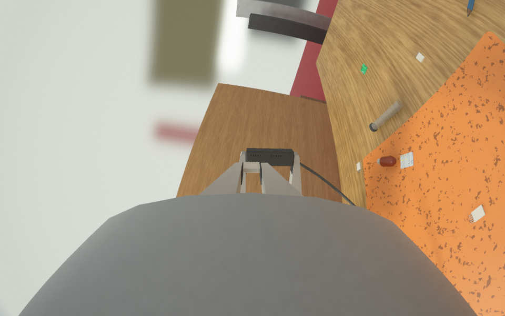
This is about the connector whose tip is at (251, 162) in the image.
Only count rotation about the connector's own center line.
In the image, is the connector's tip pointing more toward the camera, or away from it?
Away
